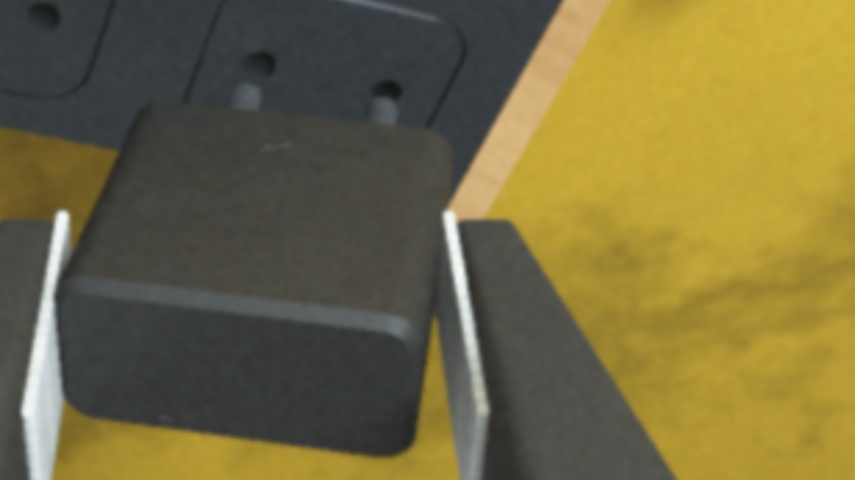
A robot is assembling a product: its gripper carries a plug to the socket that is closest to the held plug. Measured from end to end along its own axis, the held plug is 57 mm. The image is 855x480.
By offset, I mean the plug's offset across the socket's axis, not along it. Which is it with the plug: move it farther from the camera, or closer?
Move it farther from the camera, 1.3 mm.
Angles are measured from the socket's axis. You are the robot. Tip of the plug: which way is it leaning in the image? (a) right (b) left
a
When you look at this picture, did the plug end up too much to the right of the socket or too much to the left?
left
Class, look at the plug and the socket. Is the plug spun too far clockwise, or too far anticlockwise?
anticlockwise
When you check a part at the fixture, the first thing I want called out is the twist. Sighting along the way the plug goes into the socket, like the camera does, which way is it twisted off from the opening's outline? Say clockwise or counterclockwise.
counterclockwise
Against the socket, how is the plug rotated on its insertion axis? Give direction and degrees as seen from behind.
Anticlockwise 19°
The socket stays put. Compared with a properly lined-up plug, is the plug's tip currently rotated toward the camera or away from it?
The tip is rotated 9° away from the camera.
